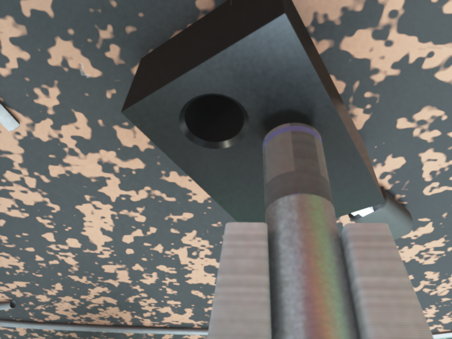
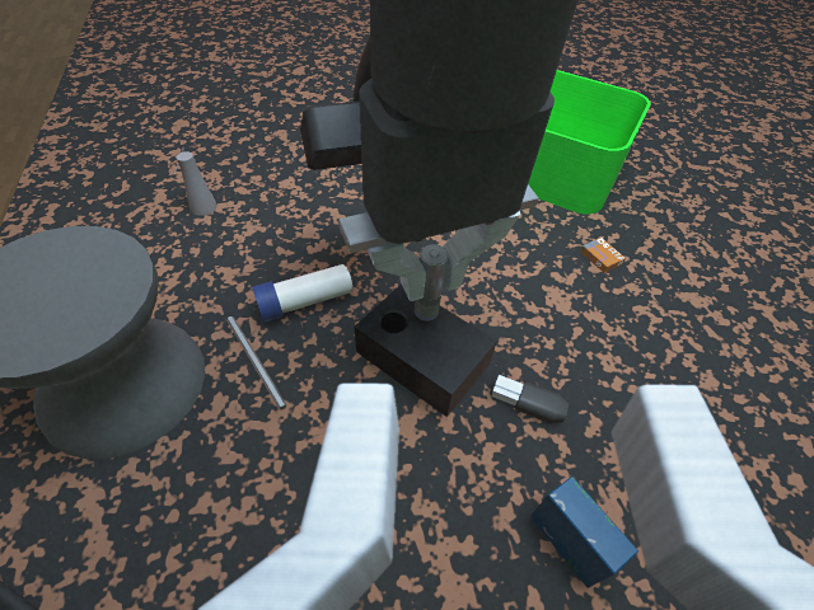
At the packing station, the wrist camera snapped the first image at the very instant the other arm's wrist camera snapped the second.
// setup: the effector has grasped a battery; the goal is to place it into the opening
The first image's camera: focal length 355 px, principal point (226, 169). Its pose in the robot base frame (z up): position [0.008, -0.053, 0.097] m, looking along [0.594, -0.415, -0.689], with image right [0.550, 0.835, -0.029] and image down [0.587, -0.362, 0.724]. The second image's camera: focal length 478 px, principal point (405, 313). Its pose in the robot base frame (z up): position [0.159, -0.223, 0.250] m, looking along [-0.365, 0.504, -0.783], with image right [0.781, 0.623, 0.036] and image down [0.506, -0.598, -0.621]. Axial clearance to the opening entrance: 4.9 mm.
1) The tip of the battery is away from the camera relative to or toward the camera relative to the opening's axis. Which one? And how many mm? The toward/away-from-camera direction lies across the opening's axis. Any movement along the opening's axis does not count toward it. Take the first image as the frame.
Away, 3 mm
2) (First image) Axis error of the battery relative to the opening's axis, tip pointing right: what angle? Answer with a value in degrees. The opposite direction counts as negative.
+1
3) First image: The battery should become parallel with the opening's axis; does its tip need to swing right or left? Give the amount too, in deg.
Left, 1°
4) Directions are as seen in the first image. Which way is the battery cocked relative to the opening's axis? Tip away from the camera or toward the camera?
Toward
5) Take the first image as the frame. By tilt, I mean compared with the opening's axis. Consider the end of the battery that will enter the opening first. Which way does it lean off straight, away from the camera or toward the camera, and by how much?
Toward the camera, 4°
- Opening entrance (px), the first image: (214, 123)
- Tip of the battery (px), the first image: (291, 143)
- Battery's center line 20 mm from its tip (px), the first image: (299, 211)
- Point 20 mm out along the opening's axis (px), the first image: (209, 182)
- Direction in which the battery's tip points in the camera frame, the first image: [0.04, -0.77, 0.64]
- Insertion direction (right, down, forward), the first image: [0.03, -0.72, 0.69]
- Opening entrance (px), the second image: (393, 321)
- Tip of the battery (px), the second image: (426, 311)
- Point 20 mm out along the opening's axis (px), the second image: (394, 299)
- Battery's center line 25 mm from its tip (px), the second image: (430, 284)
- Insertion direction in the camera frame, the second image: [-0.04, 0.62, 0.78]
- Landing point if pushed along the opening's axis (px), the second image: (425, 316)
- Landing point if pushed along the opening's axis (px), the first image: (289, 130)
